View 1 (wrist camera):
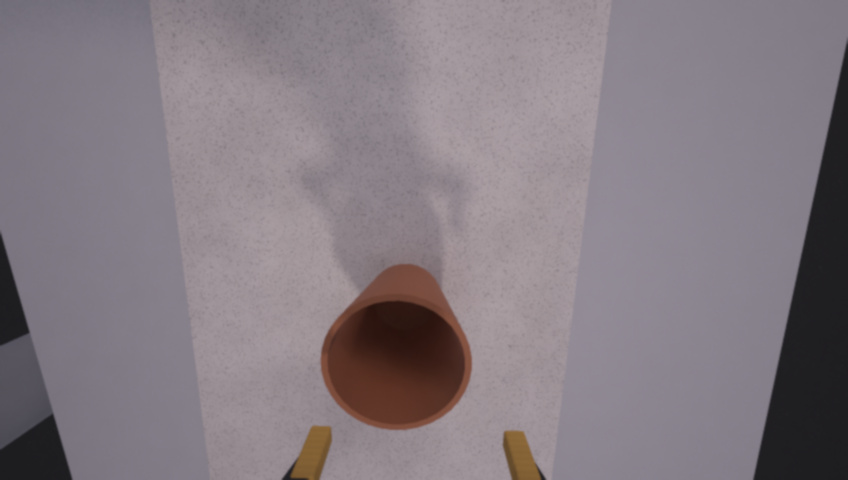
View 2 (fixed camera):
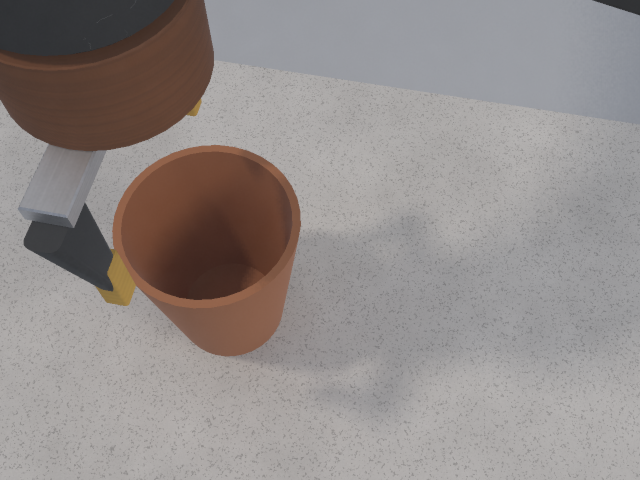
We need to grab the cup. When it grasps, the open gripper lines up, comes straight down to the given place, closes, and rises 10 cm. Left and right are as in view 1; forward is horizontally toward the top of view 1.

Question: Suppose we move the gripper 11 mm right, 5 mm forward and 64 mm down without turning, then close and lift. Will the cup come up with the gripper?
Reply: Yes
